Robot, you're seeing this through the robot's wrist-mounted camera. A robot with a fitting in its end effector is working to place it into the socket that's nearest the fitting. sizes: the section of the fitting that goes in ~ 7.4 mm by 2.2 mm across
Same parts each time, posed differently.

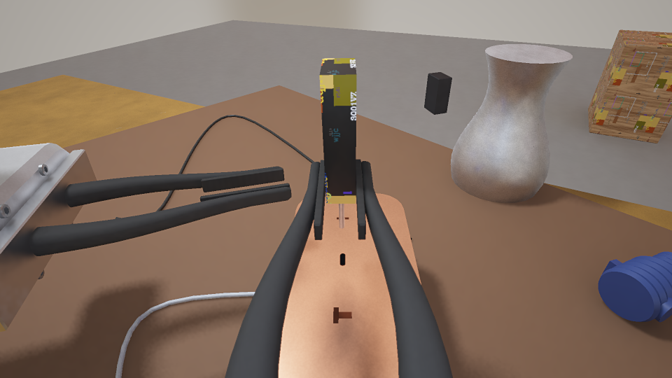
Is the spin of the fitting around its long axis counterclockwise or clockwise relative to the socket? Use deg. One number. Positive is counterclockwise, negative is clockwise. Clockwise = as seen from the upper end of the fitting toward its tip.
0.0
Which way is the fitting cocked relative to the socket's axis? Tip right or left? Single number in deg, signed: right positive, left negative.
0.0
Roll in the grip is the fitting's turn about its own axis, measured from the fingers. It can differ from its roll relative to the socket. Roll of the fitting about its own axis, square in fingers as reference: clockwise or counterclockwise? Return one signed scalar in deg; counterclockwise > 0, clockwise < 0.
0.0
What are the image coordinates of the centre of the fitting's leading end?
(341, 223)
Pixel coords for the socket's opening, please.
(342, 259)
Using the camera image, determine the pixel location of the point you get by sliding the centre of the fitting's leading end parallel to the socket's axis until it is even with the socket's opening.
(342, 259)

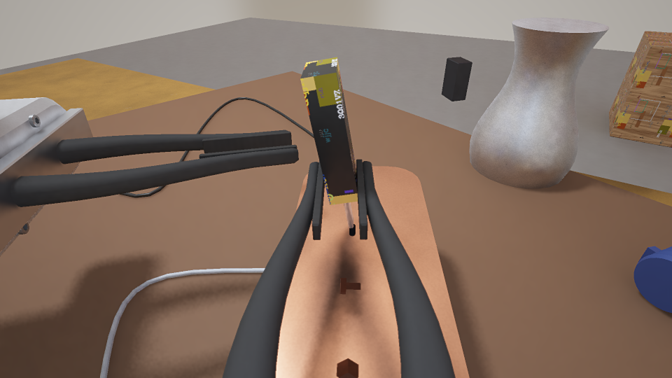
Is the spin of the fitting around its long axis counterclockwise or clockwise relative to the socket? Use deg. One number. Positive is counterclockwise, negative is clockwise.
2.4
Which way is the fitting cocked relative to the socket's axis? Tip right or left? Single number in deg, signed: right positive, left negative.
9.1
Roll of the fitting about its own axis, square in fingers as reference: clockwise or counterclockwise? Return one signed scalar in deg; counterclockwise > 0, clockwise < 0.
-0.1
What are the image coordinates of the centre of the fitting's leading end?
(350, 222)
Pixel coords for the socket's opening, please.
(352, 229)
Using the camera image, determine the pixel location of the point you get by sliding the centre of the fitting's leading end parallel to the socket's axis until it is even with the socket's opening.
(350, 225)

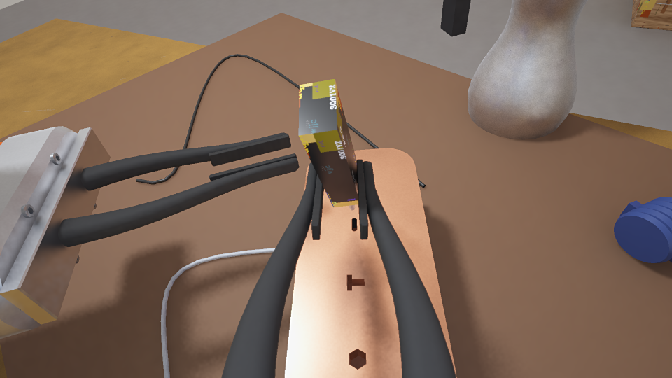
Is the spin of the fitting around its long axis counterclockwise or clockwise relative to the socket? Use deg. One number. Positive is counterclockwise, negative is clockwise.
0.8
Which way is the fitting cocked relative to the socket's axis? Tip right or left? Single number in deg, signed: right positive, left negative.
6.0
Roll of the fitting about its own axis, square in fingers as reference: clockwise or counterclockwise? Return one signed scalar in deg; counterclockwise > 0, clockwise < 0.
2.3
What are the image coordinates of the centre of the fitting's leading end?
(352, 203)
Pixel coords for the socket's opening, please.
(354, 224)
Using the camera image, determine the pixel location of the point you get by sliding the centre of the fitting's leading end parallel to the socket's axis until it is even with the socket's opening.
(354, 220)

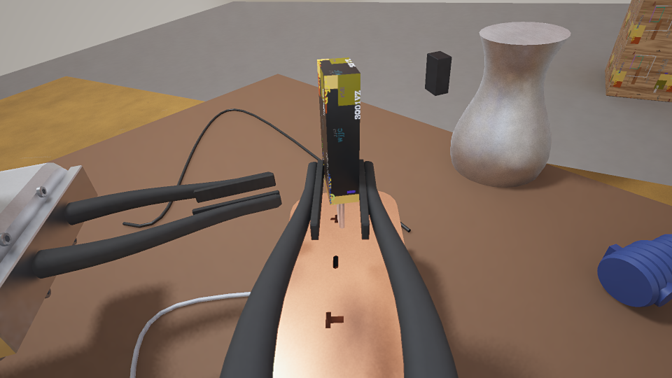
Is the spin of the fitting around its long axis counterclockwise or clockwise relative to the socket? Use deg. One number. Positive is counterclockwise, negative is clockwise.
9.9
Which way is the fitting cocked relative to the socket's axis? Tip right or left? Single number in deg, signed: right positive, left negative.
-4.1
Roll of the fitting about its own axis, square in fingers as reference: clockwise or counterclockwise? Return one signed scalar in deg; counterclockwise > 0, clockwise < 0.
9.9
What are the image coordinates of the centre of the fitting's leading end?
(341, 223)
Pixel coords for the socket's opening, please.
(335, 262)
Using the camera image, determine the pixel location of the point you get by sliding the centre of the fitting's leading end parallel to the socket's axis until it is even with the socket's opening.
(345, 261)

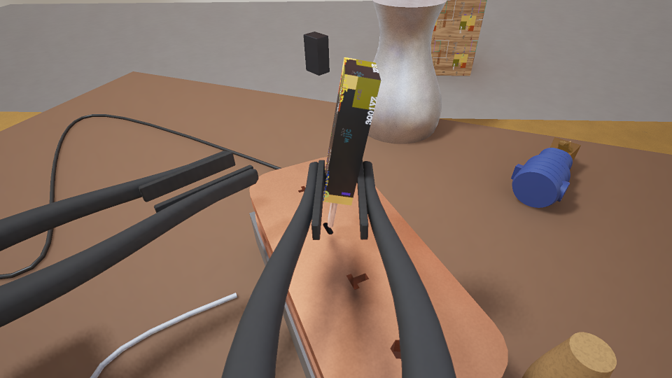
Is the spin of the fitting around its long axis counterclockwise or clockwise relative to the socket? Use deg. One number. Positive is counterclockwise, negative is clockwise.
-25.0
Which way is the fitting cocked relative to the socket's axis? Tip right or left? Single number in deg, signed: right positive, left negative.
-10.8
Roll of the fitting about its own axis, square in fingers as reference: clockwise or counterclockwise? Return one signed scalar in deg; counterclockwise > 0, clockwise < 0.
0.4
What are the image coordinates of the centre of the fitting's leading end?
(330, 222)
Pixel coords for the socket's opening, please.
(328, 228)
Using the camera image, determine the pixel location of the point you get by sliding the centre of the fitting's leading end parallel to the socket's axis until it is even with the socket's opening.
(330, 232)
